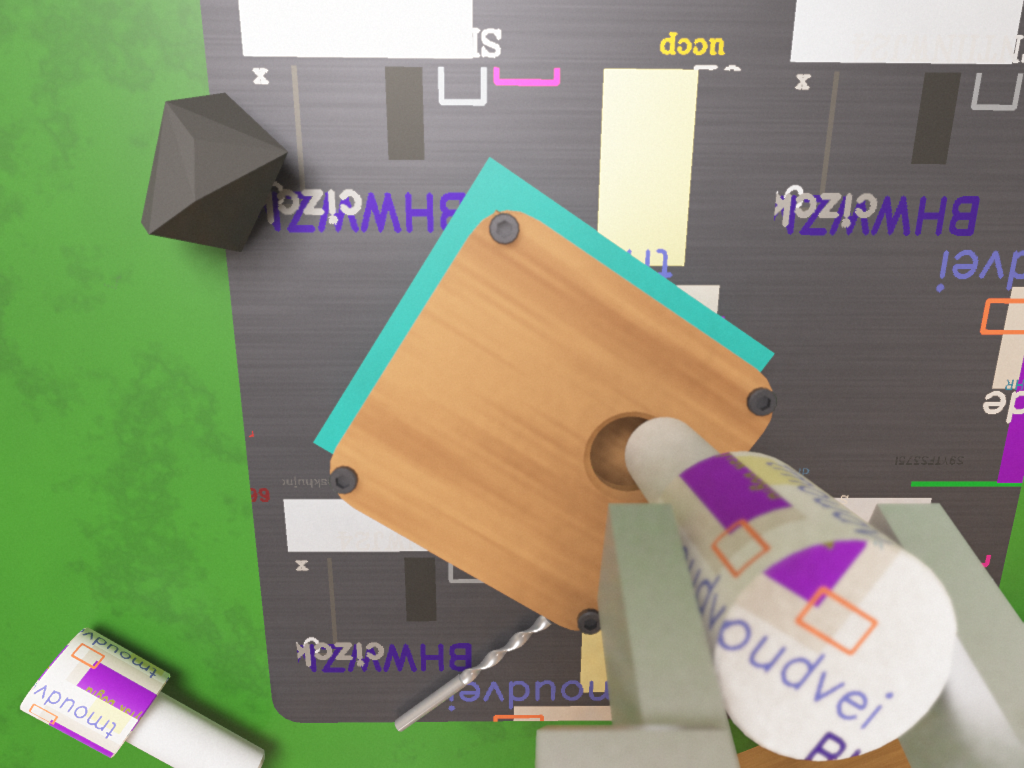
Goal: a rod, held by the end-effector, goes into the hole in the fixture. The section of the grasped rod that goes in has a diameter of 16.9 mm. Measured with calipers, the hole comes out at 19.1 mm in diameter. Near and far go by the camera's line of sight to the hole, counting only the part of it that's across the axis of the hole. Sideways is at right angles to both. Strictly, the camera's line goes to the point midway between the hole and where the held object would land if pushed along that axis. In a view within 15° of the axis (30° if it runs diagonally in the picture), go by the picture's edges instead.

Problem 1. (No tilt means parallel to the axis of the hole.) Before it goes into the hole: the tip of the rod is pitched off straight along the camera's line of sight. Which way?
Away from the lens
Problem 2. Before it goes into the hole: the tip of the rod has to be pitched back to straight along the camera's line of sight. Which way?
Toward the lens
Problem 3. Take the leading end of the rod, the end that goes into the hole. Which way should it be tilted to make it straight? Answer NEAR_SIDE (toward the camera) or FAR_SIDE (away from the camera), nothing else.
NEAR_SIDE
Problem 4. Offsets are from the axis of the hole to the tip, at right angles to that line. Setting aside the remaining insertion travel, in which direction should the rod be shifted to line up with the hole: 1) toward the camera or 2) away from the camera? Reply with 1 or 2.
2
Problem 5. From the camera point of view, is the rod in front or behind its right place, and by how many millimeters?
In front, 1.0 mm
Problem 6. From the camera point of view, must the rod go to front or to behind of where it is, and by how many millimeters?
To behind, 1.0 mm
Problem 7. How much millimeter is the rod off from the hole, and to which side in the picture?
6.4 mm to the right
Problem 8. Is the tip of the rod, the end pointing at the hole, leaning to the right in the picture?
No
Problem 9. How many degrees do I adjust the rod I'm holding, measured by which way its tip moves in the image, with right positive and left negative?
3°
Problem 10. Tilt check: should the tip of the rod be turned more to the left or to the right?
right
